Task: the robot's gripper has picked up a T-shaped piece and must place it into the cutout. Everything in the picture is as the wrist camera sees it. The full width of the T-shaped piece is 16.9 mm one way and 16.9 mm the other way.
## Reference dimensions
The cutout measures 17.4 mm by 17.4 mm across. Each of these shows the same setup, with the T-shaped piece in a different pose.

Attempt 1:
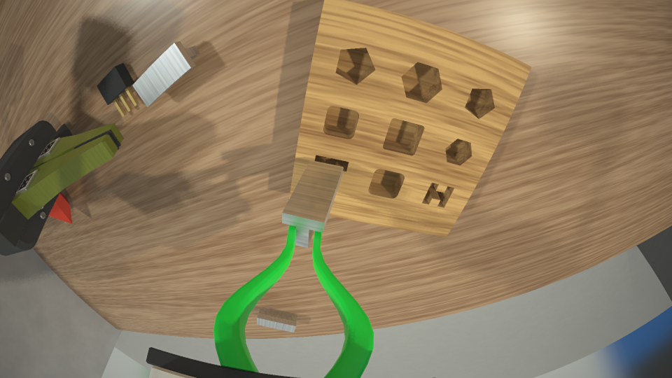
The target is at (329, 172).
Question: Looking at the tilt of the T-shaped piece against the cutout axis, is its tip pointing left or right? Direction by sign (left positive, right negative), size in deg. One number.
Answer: -8

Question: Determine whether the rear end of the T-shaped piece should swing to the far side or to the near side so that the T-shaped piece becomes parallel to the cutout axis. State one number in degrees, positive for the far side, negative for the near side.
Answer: -1

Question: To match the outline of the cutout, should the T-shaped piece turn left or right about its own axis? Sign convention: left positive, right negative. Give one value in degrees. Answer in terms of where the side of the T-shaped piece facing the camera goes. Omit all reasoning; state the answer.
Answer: -6

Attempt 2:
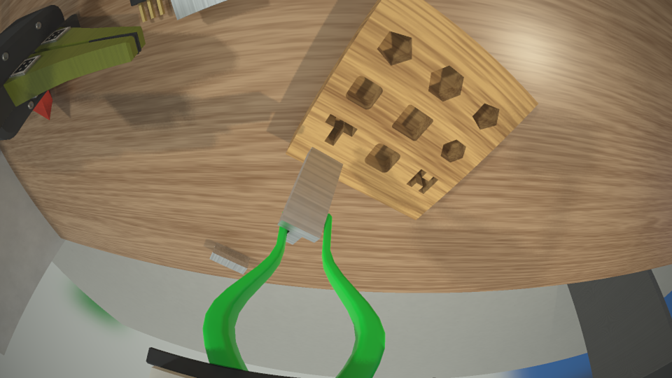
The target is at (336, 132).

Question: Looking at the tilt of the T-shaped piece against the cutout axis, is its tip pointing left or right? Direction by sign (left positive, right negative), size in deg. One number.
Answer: -6

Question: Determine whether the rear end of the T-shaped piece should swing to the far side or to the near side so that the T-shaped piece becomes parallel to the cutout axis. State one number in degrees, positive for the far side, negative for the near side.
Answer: -12

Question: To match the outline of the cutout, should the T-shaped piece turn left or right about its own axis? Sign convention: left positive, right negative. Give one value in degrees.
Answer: +1

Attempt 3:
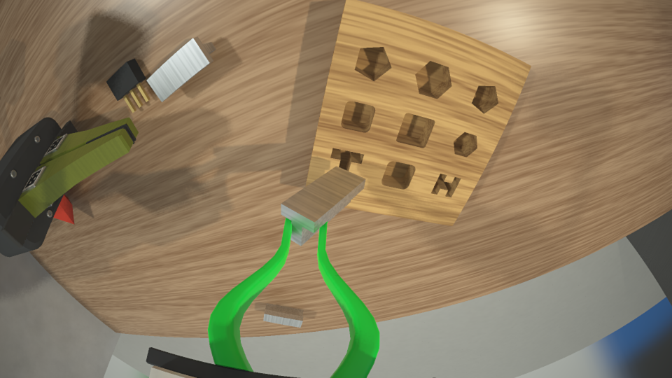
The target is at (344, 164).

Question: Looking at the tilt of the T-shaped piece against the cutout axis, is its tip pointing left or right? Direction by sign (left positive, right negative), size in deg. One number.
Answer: -32

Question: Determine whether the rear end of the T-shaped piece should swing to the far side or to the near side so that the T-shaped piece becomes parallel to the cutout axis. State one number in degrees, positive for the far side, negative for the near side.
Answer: +7

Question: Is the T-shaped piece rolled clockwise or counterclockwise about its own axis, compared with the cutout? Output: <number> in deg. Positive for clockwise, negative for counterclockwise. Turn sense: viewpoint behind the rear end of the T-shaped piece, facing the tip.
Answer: -6

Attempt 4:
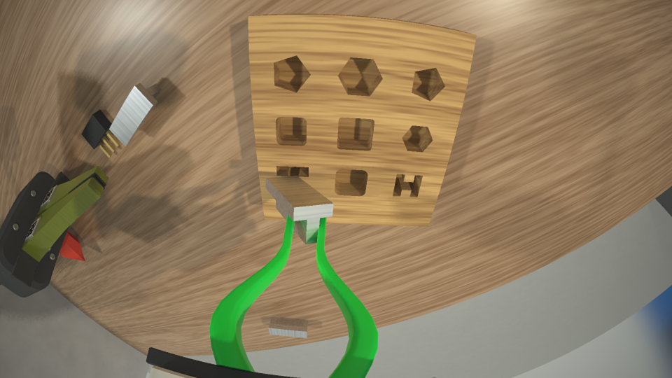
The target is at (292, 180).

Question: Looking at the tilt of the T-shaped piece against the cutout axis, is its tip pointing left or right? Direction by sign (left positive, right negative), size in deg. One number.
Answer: +23

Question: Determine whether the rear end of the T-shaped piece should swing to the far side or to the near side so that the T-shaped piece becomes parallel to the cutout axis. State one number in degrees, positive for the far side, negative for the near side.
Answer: +23

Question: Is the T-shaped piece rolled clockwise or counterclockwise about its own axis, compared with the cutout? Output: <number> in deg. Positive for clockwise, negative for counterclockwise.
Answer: +7

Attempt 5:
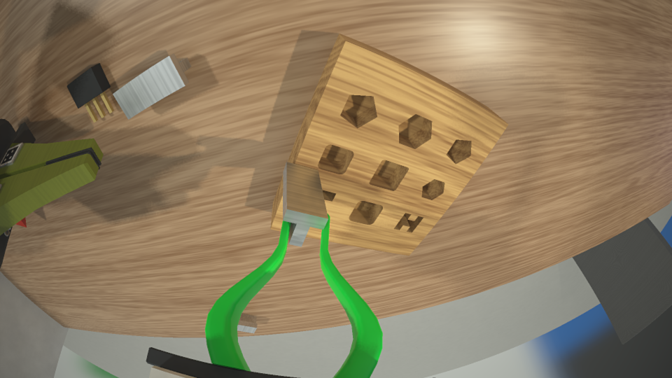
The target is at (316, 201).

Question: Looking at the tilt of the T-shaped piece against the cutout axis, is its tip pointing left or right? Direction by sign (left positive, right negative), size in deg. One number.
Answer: +3

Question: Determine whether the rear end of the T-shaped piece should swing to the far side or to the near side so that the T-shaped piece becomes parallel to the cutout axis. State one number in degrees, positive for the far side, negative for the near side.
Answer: +7

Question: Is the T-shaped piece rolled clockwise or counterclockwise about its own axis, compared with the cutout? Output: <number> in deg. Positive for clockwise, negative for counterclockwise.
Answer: 0

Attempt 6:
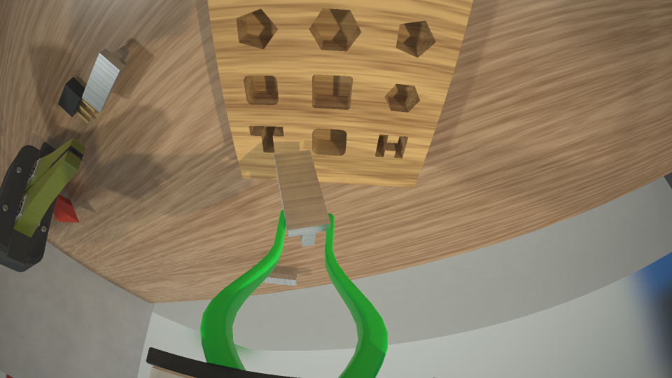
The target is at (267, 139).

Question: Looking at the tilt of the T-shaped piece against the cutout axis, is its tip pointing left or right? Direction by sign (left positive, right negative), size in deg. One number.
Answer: +17

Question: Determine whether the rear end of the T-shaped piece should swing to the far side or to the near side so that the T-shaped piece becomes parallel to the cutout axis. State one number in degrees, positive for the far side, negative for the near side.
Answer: 0

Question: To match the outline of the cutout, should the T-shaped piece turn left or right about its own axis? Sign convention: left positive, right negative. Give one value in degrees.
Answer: +3

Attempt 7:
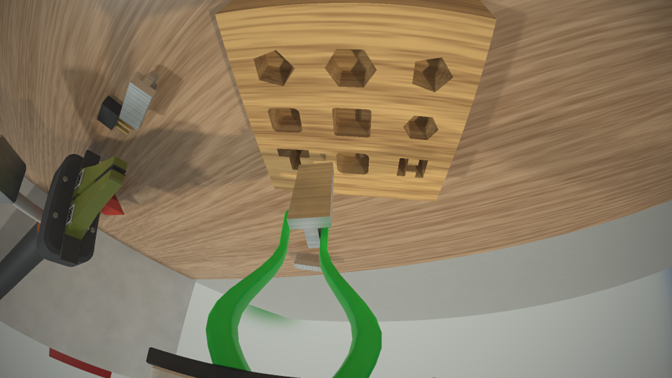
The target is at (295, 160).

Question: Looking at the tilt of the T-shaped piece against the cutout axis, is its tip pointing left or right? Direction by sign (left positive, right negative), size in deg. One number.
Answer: +2

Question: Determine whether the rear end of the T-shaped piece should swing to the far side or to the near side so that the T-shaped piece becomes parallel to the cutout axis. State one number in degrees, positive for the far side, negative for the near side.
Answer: +21

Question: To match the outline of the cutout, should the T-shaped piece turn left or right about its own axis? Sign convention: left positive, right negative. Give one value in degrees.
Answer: -4

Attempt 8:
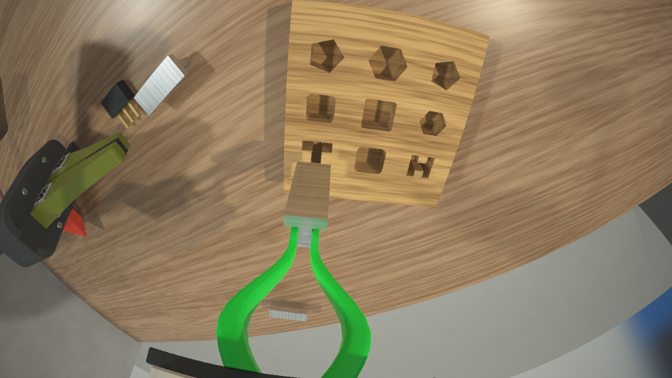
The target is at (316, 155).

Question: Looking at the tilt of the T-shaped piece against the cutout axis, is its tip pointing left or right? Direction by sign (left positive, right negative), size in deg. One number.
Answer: 0

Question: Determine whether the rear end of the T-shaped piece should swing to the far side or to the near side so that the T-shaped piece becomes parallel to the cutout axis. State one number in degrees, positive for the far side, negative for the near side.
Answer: 0

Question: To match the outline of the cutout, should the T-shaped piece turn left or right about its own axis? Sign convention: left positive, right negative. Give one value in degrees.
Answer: 0
